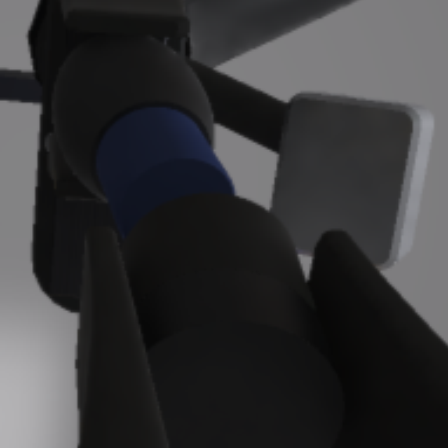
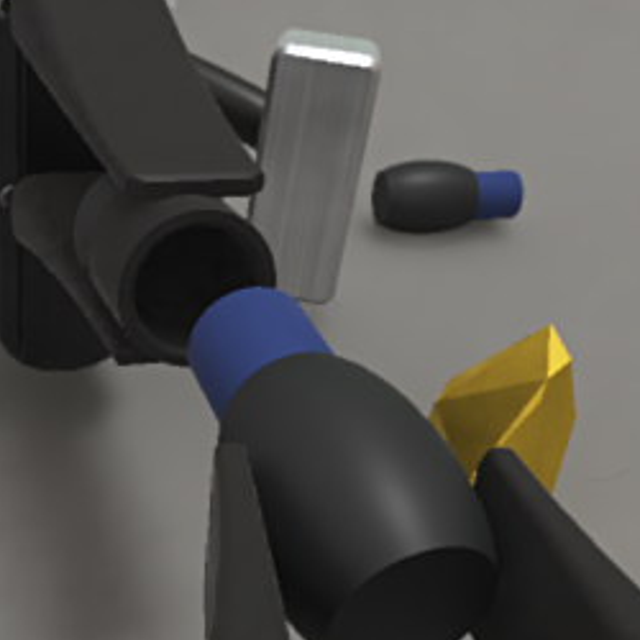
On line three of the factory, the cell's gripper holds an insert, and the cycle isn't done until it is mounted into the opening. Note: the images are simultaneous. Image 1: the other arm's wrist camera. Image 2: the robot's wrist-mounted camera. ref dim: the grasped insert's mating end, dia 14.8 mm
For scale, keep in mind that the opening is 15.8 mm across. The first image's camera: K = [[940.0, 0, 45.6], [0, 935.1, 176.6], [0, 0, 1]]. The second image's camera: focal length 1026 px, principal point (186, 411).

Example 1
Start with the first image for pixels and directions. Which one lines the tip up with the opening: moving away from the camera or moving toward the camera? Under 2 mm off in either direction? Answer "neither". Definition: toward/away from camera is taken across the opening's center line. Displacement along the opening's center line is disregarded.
Away
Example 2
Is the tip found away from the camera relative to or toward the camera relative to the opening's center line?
Toward
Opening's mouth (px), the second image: (198, 291)
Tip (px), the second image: (245, 338)
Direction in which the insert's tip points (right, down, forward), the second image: [-0.30, -0.61, 0.73]
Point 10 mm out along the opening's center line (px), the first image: (200, 229)
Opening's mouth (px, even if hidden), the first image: (206, 272)
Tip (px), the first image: (177, 211)
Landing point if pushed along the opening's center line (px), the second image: (223, 313)
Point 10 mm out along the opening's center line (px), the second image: (226, 322)
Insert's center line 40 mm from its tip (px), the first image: (116, 88)
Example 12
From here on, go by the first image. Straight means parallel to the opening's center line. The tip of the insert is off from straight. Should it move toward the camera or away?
toward
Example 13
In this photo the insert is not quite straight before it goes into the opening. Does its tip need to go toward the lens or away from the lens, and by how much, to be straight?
Toward the lens, 3°
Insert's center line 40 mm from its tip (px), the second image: (397, 588)
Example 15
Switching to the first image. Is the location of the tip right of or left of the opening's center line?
Left
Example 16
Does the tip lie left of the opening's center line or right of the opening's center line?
Left
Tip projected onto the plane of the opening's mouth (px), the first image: (181, 243)
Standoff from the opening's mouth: 0.8 cm
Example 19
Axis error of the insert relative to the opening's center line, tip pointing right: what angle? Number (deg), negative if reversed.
10
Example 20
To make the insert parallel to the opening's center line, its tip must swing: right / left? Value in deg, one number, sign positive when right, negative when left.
-10
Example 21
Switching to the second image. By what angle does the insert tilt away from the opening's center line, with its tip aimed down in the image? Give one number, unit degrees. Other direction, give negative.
-11
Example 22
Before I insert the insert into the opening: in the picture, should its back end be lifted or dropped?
Lifted
